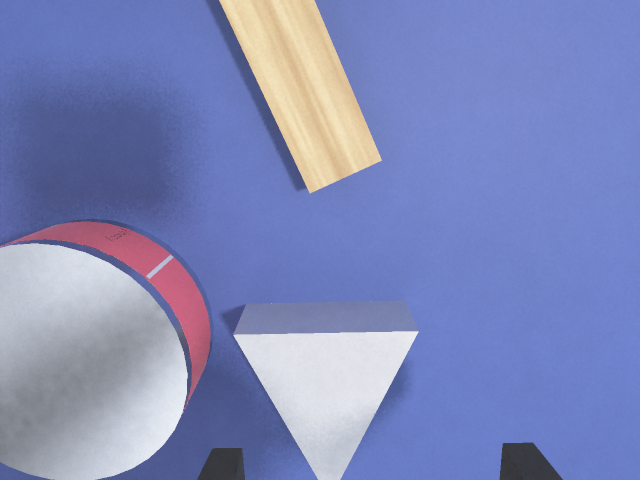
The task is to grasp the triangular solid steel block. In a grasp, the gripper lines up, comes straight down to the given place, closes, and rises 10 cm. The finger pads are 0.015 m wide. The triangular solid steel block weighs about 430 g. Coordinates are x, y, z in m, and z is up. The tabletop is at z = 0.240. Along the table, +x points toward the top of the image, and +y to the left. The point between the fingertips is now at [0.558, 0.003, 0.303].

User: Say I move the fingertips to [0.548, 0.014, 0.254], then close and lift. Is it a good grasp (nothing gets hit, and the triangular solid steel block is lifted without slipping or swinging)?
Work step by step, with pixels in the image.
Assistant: Open fingertips: [239, 397] and [420, 394]
Their height above the table: 0.014 m
Way in: clear.
The fingers overlap it by 0.013 m from their tips.
Width at the pads: 0.038 m
Once gripped, the pads press on it about 25° from head-on.
Weight: about 430 g
Center of mass: [326, 371], 0.010 m horizontally from the middle of where it's gripped
The pads can hold that.
Answer: Yes.
